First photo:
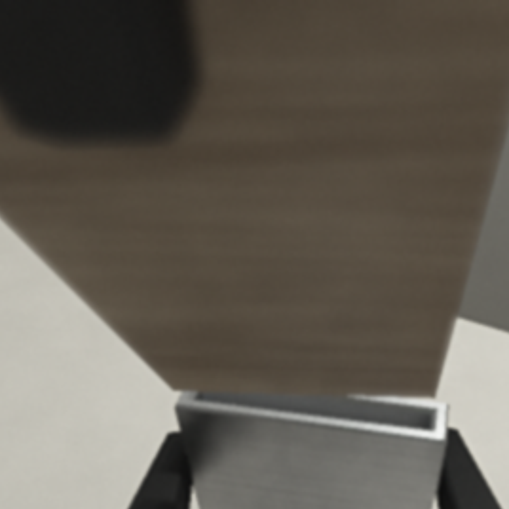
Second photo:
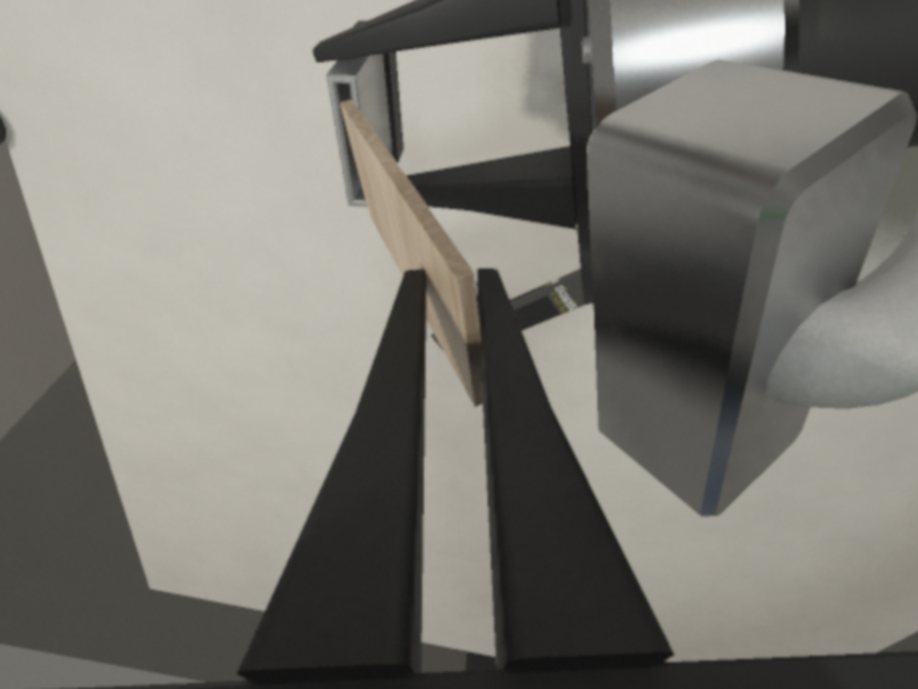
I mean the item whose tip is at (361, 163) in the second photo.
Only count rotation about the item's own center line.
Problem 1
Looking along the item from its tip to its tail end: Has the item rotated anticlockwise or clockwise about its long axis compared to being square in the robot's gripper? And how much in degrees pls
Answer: Clockwise, 6°
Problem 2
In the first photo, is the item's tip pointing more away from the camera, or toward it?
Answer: Away
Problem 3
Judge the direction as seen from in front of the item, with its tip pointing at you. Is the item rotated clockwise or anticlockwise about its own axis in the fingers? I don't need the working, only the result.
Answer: Clockwise
